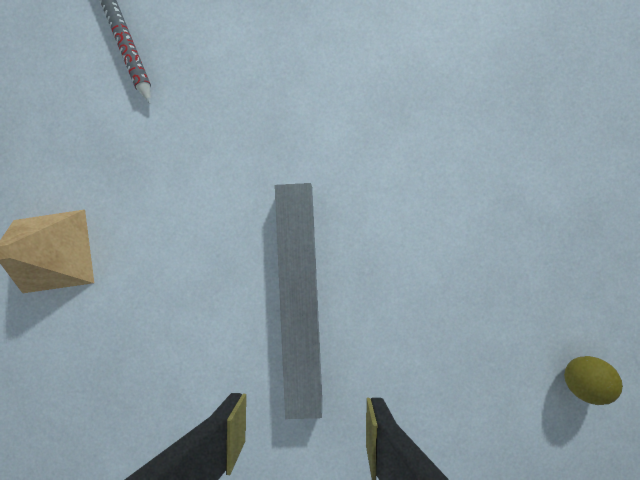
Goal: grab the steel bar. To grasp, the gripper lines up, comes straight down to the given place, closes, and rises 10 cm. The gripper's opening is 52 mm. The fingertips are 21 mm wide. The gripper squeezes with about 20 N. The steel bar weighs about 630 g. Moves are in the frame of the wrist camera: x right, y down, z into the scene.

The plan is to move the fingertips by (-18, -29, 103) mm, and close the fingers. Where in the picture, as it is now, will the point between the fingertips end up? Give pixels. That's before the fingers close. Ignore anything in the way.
(287, 306)

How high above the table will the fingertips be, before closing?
6 mm

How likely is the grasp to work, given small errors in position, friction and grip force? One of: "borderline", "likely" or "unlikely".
likely

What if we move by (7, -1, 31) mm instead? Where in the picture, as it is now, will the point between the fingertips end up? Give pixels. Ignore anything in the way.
(321, 386)

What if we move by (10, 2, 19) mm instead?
(327, 403)
